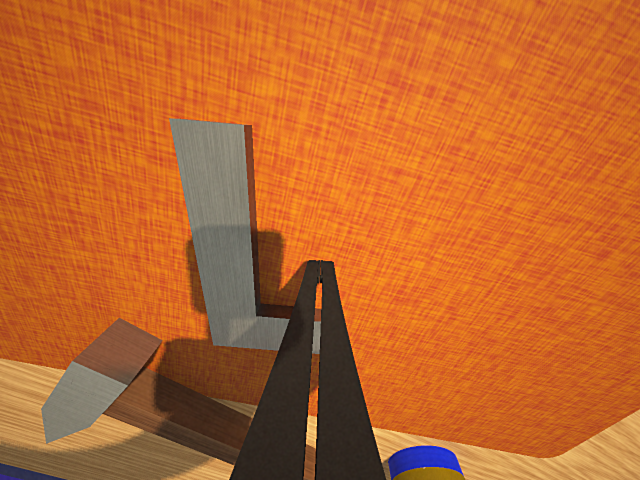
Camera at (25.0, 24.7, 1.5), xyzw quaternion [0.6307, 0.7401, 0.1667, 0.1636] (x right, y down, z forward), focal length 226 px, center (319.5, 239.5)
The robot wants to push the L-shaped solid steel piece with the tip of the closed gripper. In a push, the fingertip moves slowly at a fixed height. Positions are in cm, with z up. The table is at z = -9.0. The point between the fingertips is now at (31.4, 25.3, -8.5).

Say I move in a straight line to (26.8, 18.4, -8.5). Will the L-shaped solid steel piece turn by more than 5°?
Yes.
